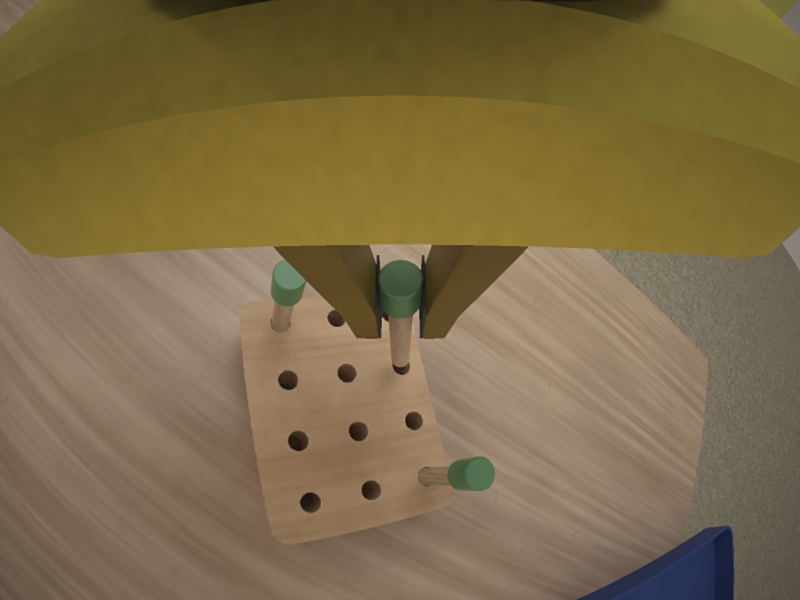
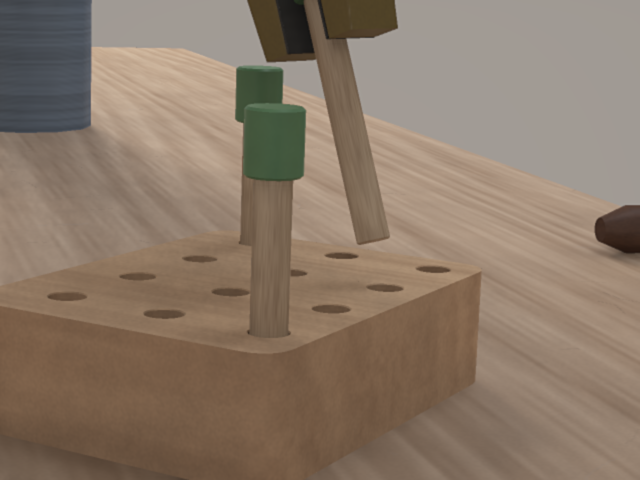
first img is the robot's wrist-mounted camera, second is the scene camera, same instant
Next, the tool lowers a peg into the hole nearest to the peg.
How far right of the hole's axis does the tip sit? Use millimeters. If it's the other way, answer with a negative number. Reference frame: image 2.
-3

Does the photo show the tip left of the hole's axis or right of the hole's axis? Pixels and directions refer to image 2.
Left

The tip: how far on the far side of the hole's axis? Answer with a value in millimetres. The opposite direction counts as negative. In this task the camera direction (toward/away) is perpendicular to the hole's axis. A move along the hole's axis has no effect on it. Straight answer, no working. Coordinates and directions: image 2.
2

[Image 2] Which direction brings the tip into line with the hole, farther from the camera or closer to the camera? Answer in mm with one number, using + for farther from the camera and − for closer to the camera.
-2

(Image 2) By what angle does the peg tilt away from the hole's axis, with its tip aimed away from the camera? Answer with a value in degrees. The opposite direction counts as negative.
-13

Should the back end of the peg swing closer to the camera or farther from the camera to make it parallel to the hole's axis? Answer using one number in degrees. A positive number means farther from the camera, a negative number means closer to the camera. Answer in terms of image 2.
-13

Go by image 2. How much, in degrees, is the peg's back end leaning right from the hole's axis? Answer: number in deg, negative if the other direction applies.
-15

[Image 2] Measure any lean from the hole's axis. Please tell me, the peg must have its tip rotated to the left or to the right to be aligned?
To the left.
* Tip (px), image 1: (400, 358)
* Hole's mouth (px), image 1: (401, 365)
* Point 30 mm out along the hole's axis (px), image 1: (431, 342)
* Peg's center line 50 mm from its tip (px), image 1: (400, 303)
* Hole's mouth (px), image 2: (385, 287)
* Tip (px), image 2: (373, 241)
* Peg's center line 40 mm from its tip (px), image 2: (332, 54)
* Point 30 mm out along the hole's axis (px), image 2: (391, 143)
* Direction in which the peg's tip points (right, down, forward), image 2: [0.21, 0.98, -0.03]
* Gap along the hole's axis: 9 mm
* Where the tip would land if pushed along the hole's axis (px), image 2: (372, 284)
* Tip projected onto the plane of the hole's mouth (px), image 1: (392, 364)

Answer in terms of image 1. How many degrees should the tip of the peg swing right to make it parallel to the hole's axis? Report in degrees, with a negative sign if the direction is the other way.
-20

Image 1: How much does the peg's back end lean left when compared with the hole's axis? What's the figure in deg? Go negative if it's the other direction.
20
